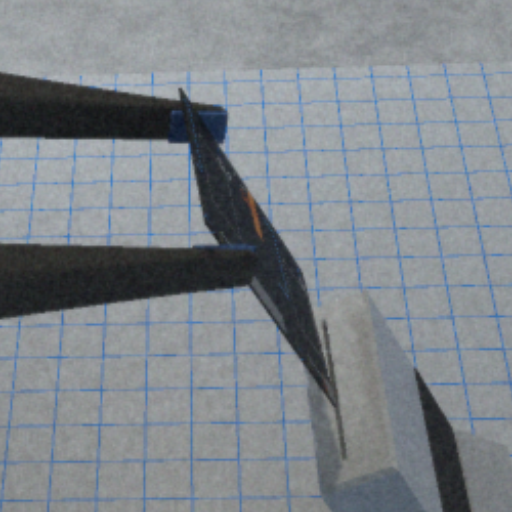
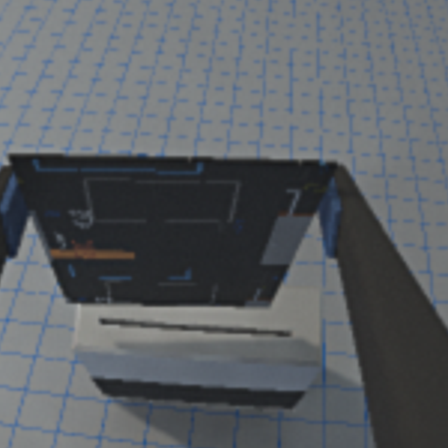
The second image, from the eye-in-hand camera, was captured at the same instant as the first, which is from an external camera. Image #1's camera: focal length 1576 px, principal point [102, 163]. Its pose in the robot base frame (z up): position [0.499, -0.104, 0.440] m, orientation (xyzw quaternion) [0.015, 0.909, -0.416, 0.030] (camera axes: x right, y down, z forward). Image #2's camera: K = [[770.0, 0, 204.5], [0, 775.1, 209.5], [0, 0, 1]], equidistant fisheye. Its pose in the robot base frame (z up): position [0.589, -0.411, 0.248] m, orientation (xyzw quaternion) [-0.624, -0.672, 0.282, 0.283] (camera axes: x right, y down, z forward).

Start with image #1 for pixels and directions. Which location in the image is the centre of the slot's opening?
[333, 386]
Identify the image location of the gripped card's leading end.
[317, 336]
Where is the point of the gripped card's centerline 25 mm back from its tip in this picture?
[284, 287]
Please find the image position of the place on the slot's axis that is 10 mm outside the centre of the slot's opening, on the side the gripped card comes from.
[320, 366]
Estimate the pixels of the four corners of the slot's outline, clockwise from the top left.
[321, 322], [325, 320], [345, 455], [341, 456]
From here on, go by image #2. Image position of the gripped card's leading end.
[168, 305]
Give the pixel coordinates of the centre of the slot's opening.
[195, 328]
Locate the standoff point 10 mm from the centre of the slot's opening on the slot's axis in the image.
[195, 319]
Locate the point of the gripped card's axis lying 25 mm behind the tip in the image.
[169, 275]
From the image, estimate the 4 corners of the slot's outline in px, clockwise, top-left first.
[103, 318], [288, 331], [288, 336], [102, 323]
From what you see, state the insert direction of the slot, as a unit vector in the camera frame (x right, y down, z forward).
[0.00, 0.39, 0.92]
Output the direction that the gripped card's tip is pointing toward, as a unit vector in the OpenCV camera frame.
[-0.05, 0.39, 0.92]
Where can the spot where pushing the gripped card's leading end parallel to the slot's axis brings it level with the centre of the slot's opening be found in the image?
[170, 319]
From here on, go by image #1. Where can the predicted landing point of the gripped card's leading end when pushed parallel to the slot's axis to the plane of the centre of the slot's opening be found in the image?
[336, 365]
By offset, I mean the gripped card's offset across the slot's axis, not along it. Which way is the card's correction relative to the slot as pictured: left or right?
Left
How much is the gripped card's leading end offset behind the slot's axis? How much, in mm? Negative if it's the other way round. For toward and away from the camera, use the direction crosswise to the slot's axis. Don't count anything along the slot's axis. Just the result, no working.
6.2
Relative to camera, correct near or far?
Near
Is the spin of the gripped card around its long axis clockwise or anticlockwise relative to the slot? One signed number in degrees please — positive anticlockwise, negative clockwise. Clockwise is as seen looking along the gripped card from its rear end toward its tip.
4
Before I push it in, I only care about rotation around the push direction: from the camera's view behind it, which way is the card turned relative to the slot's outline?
Counterclockwise
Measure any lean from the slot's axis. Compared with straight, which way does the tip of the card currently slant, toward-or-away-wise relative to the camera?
Away from the camera
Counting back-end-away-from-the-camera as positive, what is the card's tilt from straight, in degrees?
-3 degrees
